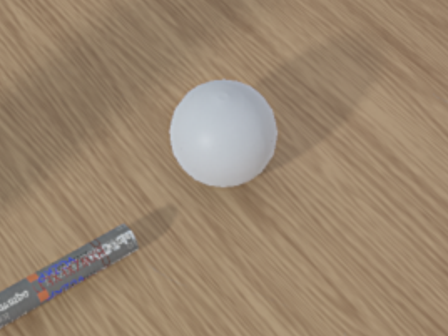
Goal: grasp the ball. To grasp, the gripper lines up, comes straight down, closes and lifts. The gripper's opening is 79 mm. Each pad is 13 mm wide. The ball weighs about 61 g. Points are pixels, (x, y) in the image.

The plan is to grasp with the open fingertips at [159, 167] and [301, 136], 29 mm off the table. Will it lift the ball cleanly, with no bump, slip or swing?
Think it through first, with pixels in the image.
Way in: clear.
The fingers overlap it by 28 mm from their tips.
Width at the pads: 55 mm
Once gripped, the pads press on it about 10° from head-on.
Weight: about 61 g
Center of mass: [223, 133], 14 mm horizontally from the middle of where it's gripped
The pads can hold that.
Answer: Yes.
